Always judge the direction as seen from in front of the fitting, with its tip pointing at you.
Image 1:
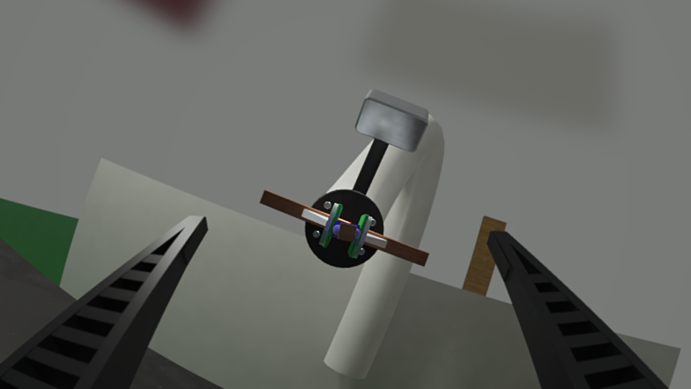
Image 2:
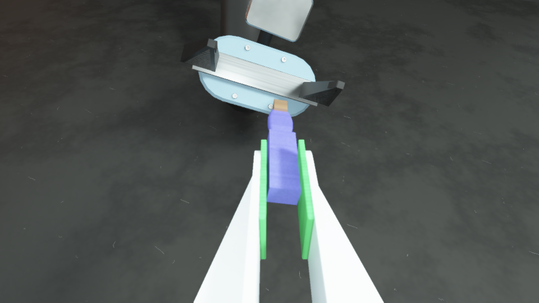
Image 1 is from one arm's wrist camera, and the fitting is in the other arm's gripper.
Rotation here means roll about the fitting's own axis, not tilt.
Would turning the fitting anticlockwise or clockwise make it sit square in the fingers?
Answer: clockwise
